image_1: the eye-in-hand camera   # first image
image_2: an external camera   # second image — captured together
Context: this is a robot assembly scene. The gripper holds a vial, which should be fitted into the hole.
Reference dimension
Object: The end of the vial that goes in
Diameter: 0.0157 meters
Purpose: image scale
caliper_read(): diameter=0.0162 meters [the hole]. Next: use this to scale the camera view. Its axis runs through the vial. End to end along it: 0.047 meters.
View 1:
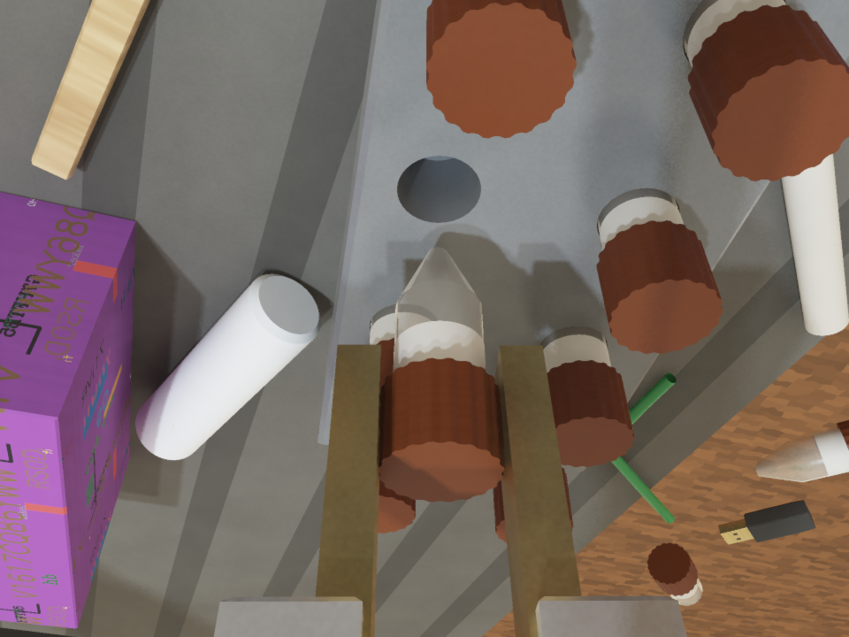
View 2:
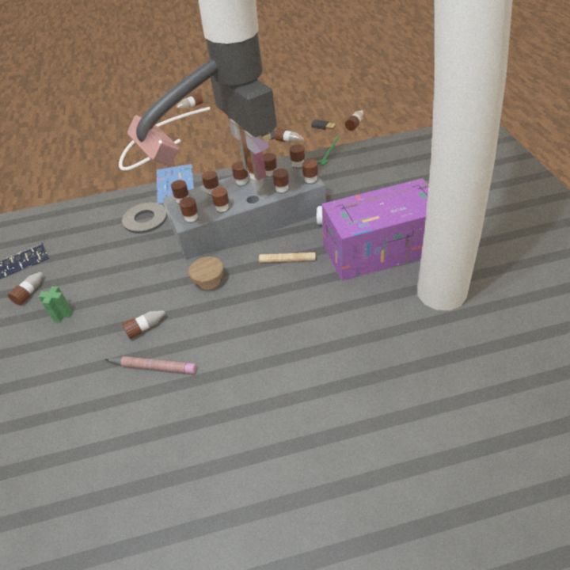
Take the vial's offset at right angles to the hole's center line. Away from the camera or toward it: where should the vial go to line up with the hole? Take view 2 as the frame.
Toward it
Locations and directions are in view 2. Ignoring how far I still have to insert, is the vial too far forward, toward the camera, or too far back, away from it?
It's too far back.
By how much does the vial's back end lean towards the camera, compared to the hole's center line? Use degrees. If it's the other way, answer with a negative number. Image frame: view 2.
-1.5
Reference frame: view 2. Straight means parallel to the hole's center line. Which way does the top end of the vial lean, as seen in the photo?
Right
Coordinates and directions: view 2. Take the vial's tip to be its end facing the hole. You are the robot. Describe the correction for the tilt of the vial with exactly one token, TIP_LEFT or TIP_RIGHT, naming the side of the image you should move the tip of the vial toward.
TIP_RIGHT
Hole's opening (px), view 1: (439, 190)
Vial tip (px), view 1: (437, 254)
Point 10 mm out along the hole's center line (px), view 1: (439, 224)
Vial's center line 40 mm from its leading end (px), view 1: (440, 434)
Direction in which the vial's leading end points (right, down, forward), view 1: [0.00, -0.77, 0.63]
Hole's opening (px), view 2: (252, 199)
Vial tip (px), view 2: (257, 191)
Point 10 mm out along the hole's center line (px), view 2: (251, 193)
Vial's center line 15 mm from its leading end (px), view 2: (256, 181)
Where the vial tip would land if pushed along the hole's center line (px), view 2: (258, 196)
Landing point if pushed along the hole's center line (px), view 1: (437, 225)
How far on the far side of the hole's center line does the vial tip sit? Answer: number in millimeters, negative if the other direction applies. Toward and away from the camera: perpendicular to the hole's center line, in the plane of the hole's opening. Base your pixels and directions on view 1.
9
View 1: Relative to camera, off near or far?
Far
